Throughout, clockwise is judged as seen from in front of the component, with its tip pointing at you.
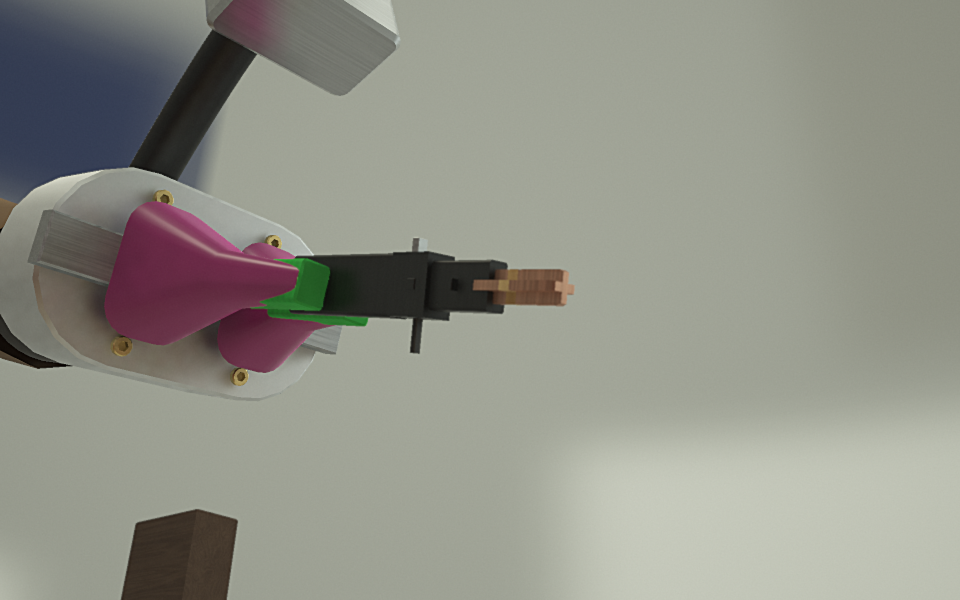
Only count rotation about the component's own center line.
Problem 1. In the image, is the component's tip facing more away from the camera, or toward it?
toward

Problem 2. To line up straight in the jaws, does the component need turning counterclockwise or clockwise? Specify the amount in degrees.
clockwise, 9.6°
